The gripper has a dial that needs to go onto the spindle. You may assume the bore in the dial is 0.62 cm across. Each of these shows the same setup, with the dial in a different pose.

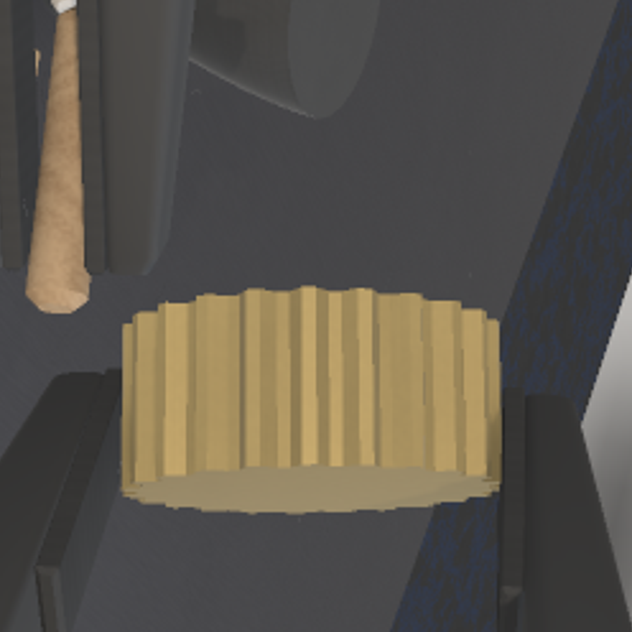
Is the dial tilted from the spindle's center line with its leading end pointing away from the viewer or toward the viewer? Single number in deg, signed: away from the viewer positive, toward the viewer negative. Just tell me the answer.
-3
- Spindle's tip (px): [55, 308]
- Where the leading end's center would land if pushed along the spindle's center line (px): [314, 314]
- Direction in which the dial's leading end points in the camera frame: [-0.03, -0.98, 0.20]
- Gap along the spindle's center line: 1.8 mm

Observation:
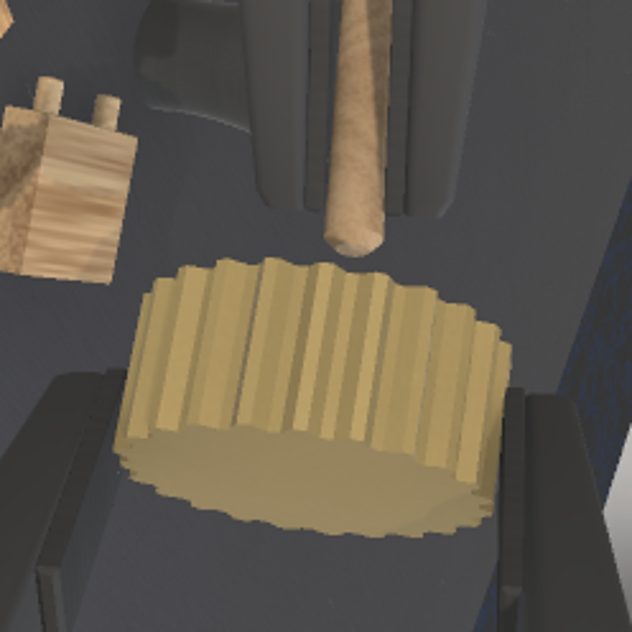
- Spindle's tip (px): [352, 250]
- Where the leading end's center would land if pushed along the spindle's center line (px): [336, 236]
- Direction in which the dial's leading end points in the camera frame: [0.11, -0.93, 0.34]
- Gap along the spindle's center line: 10.3 mm

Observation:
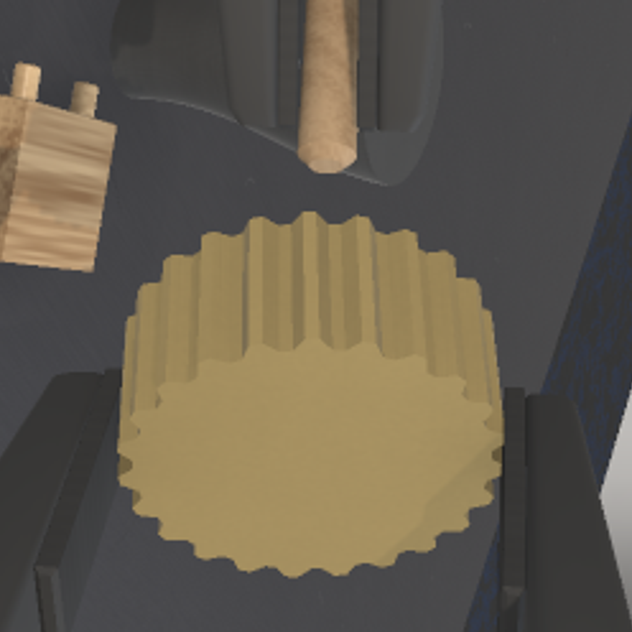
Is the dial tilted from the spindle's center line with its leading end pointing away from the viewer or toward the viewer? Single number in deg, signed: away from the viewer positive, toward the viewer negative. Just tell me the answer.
21
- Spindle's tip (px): [326, 166]
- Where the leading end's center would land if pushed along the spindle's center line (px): [320, 175]
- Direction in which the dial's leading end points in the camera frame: [-0.09, -0.75, 0.65]
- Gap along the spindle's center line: 18.3 mm

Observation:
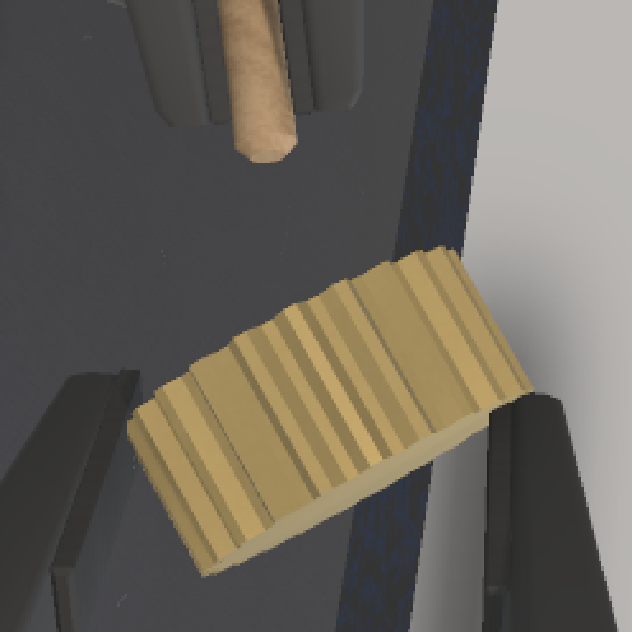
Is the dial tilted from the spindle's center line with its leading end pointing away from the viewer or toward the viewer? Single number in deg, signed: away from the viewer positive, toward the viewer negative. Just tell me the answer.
-4
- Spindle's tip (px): [268, 156]
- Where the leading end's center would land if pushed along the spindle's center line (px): [268, 168]
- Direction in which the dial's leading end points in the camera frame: [-0.49, -0.87, 0.08]
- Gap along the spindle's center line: 17.7 mm

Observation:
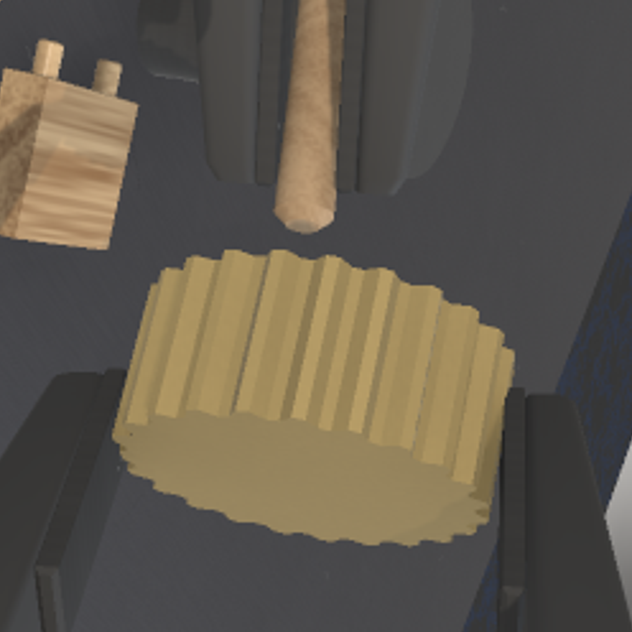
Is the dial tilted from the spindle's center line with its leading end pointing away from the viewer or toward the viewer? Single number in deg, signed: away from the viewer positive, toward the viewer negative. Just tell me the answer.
3
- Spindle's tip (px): [302, 226]
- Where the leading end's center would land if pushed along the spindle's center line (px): [344, 229]
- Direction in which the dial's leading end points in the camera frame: [0.15, -0.91, 0.38]
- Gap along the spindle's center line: 11.1 mm

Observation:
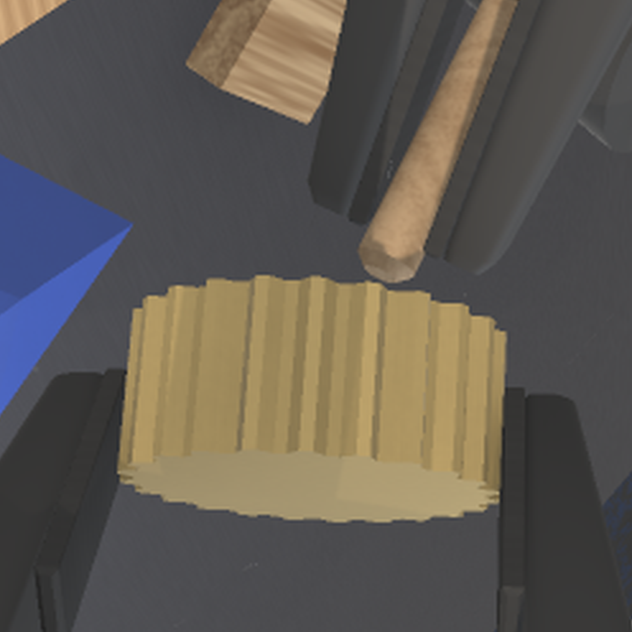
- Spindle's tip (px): [380, 274]
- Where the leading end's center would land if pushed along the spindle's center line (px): [353, 270]
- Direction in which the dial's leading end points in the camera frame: [0.04, -0.97, 0.26]
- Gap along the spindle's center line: 7.0 mm

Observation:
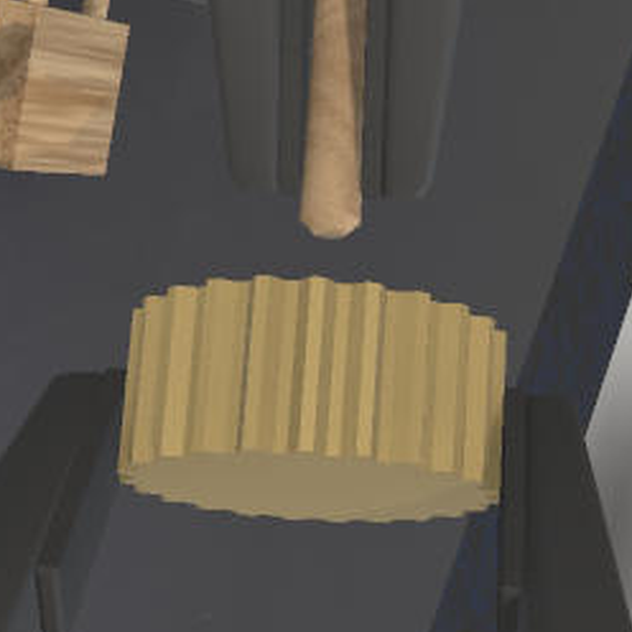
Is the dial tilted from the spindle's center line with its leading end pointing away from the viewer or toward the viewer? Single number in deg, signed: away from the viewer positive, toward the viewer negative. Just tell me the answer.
0
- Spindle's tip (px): [328, 232]
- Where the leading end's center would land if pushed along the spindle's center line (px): [328, 232]
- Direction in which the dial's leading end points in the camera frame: [0.04, -0.97, 0.26]
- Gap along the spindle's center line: 10.2 mm

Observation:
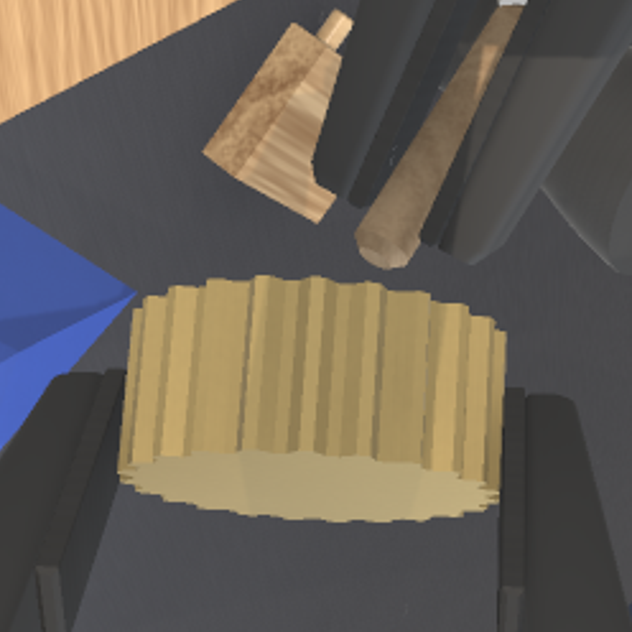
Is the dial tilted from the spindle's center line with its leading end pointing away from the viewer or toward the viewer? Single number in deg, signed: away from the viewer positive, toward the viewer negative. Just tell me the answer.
0
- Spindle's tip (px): [374, 258]
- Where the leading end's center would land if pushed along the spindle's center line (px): [367, 259]
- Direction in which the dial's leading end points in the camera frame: [0.04, -0.97, 0.26]
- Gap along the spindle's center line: 8.9 mm
